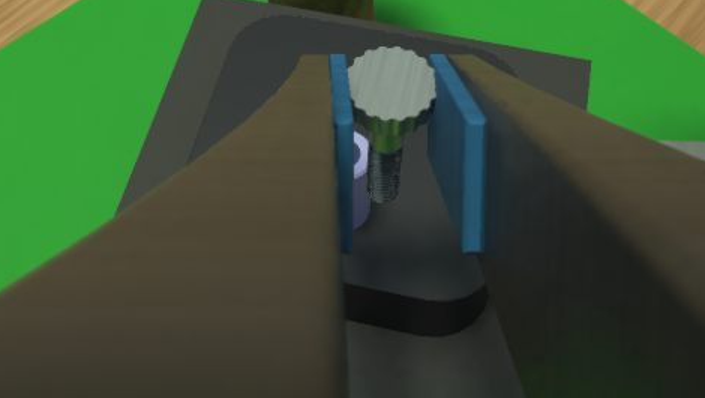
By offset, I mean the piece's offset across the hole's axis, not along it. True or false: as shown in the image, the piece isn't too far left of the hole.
True
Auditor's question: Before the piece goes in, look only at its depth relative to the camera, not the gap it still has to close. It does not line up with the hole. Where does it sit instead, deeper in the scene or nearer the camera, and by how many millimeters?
Nearer the camera, 11.8 mm
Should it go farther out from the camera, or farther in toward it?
Farther out from the camera, 11.8 mm.
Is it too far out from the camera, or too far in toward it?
Too far in toward the camera, 11.8 mm.
